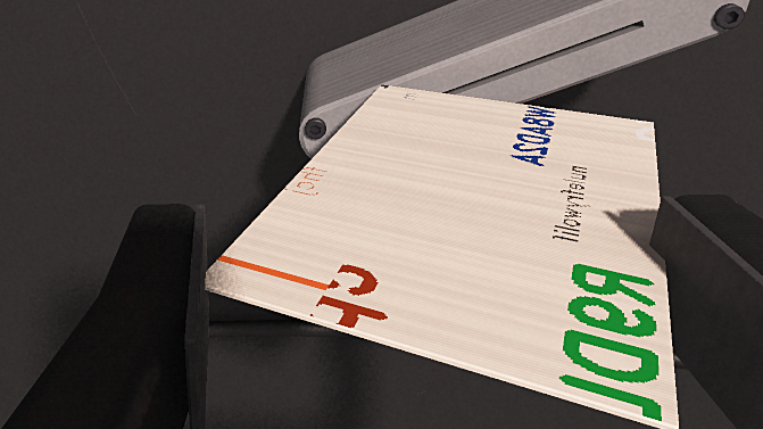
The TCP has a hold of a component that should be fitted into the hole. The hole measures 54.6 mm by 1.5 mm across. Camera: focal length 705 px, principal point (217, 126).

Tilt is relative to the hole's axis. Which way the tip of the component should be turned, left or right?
It should be turned to the left.
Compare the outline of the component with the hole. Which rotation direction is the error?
Clockwise
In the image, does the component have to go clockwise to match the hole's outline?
No.
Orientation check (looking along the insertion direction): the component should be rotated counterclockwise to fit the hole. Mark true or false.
True
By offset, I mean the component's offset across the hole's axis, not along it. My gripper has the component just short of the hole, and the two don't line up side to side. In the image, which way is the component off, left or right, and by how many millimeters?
Left, 3.1 mm
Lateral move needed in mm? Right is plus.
3.1 mm
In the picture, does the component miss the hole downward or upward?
It misses downward in the picture.
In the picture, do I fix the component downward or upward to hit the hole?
Fix it upward in the picture.
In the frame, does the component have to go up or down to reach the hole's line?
It has to go up in the frame.
